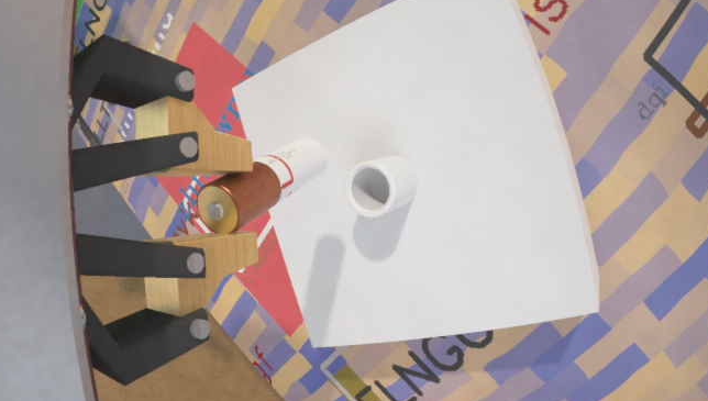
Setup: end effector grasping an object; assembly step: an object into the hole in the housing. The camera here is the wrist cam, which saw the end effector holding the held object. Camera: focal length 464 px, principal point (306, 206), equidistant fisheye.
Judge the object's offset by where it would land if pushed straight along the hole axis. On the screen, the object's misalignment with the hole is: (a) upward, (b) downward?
(a) upward
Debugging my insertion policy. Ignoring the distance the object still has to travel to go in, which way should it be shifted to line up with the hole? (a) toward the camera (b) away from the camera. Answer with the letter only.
a
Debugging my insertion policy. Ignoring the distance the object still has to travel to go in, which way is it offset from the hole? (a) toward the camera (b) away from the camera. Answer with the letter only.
b
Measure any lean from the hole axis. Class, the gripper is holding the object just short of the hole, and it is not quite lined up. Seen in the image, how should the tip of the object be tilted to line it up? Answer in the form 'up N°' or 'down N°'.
down 10.6°
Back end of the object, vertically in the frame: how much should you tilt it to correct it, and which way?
10.6°, up
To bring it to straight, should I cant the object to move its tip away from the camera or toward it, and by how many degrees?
Tip toward the camera, 3.3°
